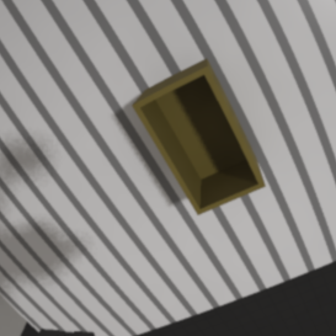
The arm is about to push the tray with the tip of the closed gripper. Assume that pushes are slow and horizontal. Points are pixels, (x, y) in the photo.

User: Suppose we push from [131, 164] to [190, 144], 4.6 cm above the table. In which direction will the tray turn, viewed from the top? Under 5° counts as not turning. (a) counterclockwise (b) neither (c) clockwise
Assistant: b

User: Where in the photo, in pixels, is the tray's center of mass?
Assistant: [202, 132]
